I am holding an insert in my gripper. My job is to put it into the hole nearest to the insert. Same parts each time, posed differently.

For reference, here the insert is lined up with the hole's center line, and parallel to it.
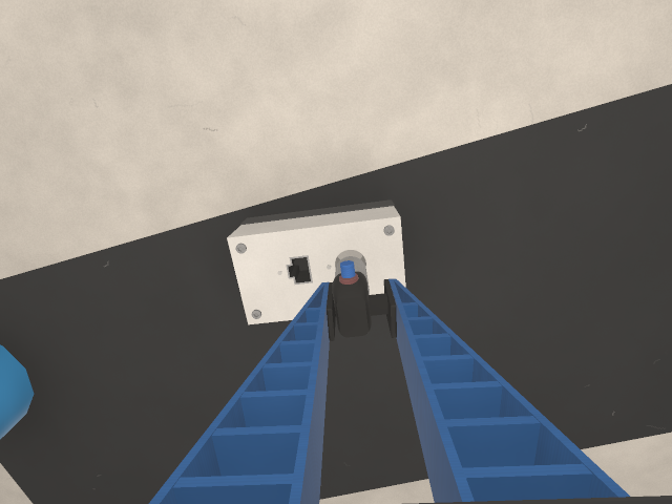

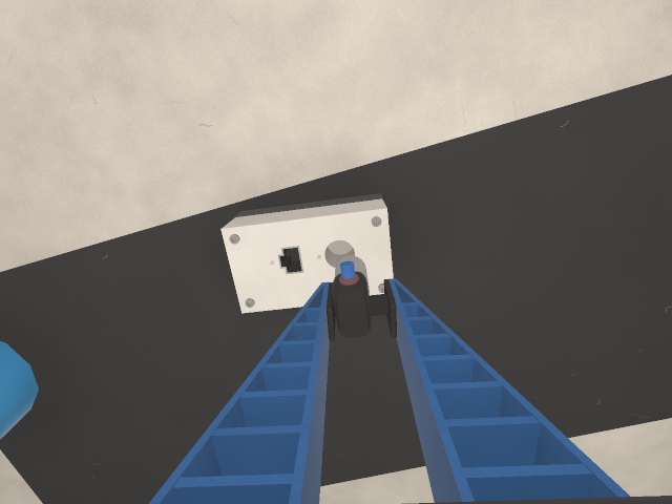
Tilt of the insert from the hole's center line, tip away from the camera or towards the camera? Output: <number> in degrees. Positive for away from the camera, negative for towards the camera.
-1
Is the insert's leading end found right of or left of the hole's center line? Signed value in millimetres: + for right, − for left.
4.9
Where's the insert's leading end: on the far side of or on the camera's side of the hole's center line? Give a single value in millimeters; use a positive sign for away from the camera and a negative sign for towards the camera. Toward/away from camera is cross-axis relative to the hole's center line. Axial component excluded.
1.8
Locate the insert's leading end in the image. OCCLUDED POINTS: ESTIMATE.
(350, 269)
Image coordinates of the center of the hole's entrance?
(339, 254)
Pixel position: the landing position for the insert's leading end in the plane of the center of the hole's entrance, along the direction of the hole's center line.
(350, 258)
